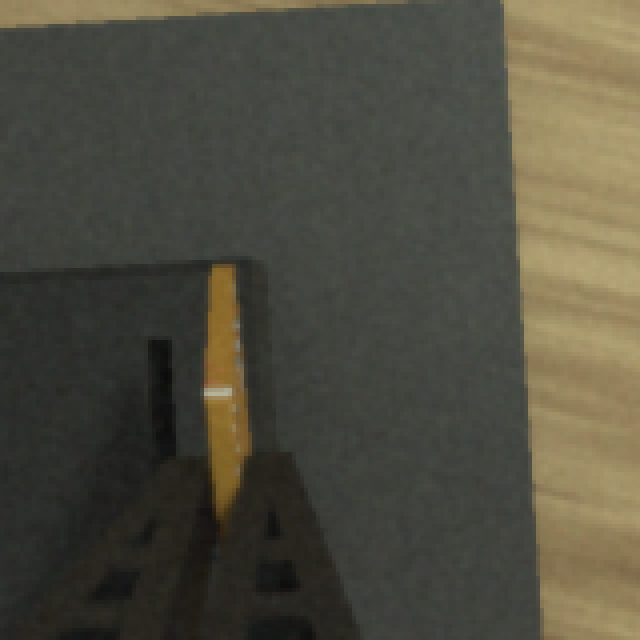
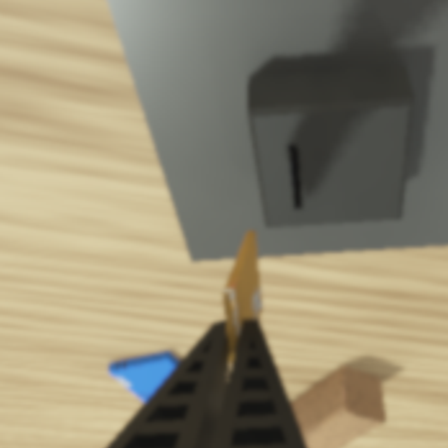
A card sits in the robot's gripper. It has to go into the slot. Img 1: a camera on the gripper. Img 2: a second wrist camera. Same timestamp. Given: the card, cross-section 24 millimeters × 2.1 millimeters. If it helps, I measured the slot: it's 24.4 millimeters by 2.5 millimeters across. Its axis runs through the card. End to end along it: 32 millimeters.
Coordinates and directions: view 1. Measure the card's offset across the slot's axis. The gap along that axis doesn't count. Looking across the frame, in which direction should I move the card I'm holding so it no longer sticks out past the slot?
To the left.
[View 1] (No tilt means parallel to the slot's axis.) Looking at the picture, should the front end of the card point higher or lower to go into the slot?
lower
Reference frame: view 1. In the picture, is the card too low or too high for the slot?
It's too high in the picture.
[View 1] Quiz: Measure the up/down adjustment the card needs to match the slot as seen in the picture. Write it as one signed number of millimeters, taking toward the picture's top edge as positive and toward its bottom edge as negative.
-8.3 mm
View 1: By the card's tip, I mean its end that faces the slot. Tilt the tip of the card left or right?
Right
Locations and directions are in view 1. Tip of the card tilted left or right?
Left
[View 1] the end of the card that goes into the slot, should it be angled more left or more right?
right
